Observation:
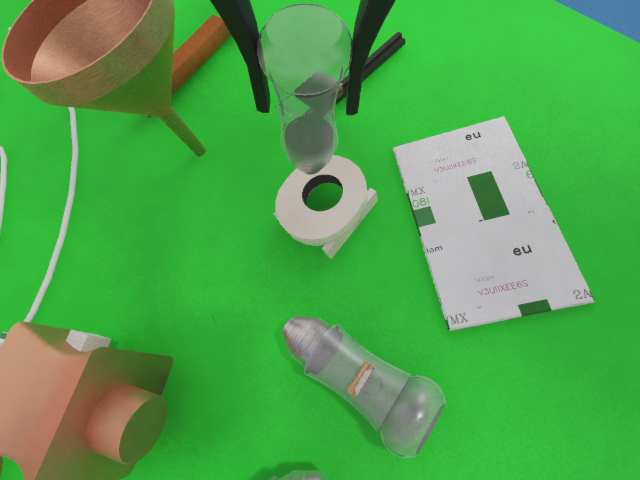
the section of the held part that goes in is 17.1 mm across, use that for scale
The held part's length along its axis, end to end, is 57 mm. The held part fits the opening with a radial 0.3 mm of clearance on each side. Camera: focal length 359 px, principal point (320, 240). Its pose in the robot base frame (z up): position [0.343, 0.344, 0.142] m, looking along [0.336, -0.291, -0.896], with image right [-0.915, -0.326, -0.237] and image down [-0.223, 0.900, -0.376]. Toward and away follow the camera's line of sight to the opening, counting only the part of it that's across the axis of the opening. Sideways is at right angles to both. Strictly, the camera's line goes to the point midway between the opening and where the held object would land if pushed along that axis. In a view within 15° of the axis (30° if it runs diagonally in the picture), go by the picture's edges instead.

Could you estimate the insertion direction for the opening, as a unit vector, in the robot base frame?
[0.00, 0.00, -1.00]
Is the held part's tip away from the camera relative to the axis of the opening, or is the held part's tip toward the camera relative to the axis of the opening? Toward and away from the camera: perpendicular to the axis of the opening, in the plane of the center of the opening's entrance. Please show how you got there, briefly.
Tip at (310, 165), opening at (322, 192)
Gap along the axis ≈ 12.1 mm
Pushed straight in, it lands at (317, 181)
Its miss has a component of 12.0 px away from the camera
Scale that way ≈ 2.0 px/mm
Offset = 12.0 / 2.0 = 6.0 mm
Answer: away
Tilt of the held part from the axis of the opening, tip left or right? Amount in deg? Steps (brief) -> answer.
Tip at (310, 165)
50 mm back along its center line: (305, 53)
If it were straight, that would be at (261, 60)
The difference has a component of 42.6 px right
At about 3.77 px/mm, that's 42.6 / 3.77 = 11.3 mm
Its back end leans asin(11.3 / 50) = 13° that way, so its tip points left
Answer: left, 13°
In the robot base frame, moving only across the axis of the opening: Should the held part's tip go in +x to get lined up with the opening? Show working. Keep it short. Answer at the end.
Move right ≈ -0.4 mm, along [-0.75, -0.66, 0.00]
Move away from the camera ≈ -6.0 mm, along [0.66, -0.75, 0.00]
x: -0.4 × -0.75 + -6.0 × 0.66 = -3.7 mm
Answer: no
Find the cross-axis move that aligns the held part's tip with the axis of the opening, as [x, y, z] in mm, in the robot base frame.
[-3.7, 4.8, 0.0]
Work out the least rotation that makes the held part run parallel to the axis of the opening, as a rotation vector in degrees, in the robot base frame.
[-6, 12, 0]
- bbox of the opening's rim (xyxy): [302, 174, 342, 211]
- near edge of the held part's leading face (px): (314, 174)
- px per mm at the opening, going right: 2.4
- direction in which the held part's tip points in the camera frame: [0.00, 0.40, 0.92]
